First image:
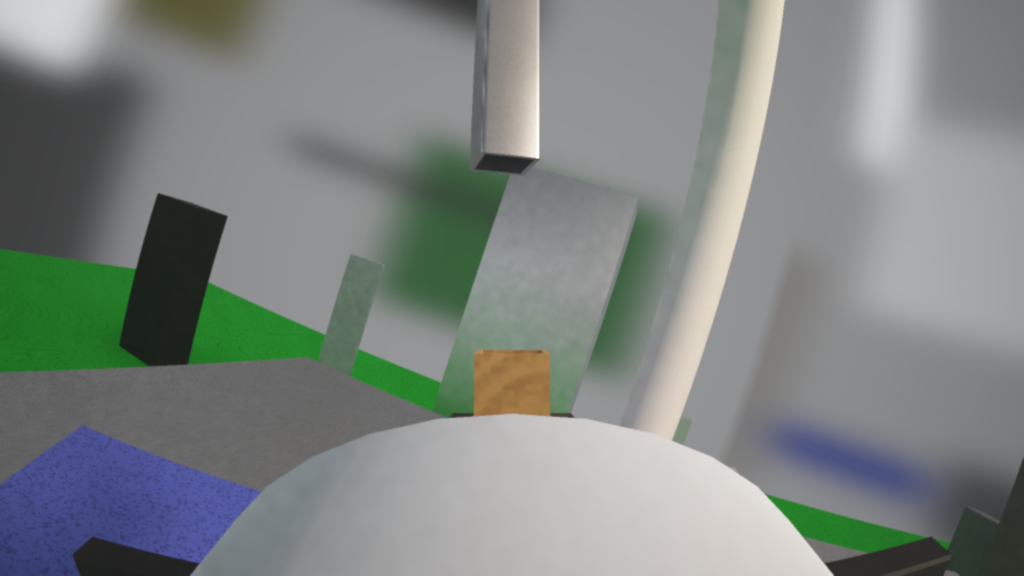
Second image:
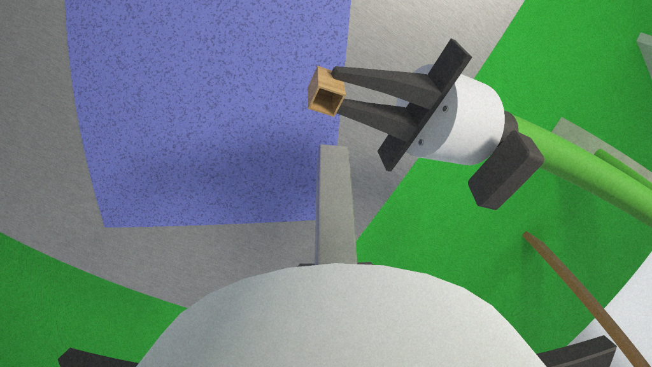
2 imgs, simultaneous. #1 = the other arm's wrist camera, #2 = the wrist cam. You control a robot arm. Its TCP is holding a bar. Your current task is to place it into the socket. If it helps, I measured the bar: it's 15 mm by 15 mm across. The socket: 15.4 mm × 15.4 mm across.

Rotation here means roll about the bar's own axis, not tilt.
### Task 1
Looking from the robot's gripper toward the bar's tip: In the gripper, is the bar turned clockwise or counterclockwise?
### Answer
Clockwise
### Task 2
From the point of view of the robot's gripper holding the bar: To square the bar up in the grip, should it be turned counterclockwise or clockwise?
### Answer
Counterclockwise
